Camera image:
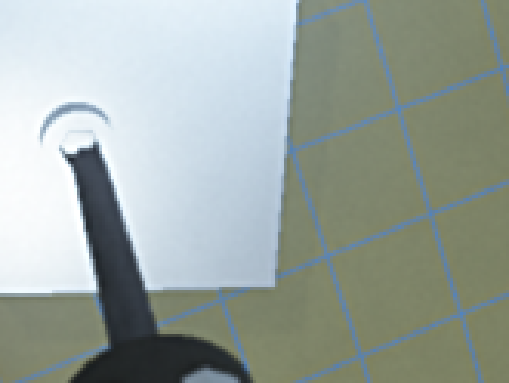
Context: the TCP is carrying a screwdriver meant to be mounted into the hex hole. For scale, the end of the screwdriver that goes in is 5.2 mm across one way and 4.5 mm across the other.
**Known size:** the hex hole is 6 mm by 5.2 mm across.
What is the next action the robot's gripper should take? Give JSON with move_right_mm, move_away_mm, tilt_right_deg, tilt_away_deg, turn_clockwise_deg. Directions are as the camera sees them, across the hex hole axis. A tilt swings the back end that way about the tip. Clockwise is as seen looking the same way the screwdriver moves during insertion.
{"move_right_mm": -0.6, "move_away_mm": -0.2, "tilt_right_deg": 1, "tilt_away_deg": -4, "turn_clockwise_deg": 3}
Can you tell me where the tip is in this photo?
(88, 161)
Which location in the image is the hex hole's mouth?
(79, 148)
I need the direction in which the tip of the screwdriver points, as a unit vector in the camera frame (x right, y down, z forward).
[-0.19, -0.37, 0.91]
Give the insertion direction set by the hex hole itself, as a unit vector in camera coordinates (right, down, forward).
[-0.19, -0.30, 0.94]
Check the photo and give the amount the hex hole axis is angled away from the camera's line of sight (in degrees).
17°
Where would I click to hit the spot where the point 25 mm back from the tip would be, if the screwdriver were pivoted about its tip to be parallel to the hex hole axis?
(108, 223)
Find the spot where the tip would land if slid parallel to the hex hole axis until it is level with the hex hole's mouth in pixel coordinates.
(84, 148)
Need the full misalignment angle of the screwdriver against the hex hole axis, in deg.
4°
